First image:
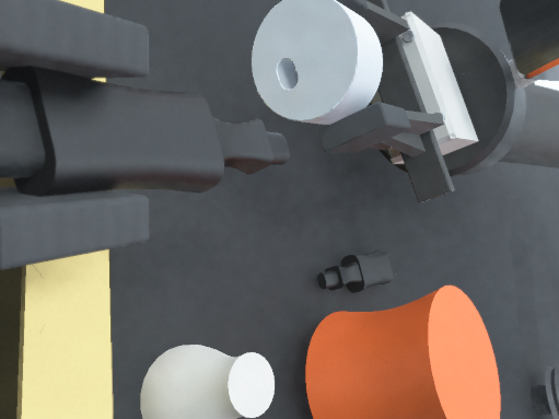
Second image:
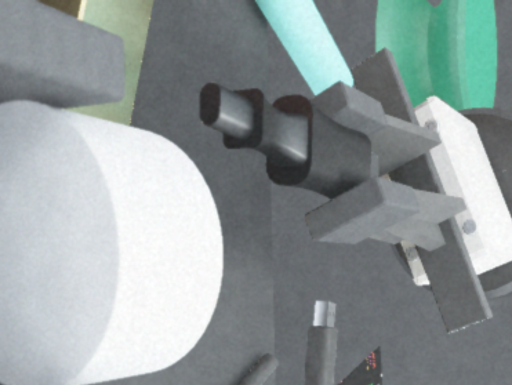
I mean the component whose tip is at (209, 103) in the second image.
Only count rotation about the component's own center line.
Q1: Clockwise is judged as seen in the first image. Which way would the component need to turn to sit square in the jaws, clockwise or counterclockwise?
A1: Clockwise

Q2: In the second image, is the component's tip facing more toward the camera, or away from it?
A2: Toward
